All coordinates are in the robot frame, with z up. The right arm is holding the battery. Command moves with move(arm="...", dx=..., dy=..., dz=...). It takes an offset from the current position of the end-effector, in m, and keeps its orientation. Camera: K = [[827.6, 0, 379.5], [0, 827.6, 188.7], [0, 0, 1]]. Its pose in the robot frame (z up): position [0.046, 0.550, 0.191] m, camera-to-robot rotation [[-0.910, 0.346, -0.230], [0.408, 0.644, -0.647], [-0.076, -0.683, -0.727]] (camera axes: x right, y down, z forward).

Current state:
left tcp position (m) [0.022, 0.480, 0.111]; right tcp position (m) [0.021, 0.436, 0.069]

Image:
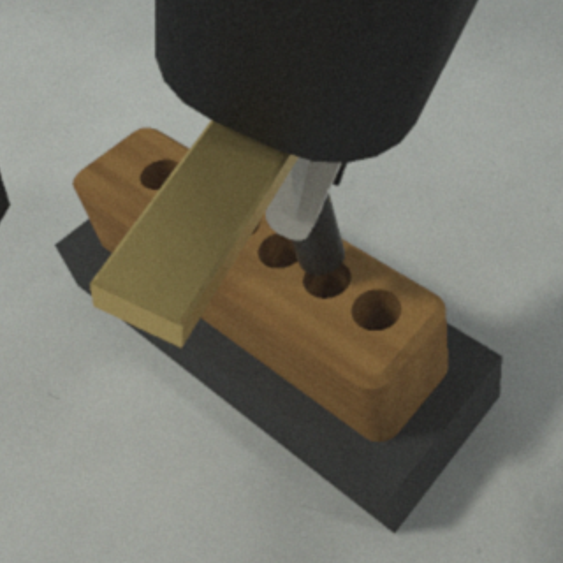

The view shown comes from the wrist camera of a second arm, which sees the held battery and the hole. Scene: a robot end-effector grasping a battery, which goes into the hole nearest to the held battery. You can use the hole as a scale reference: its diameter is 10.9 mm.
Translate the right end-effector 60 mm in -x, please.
move(arm="right", dx=-0.060, dy=0.000, dz=0.000)
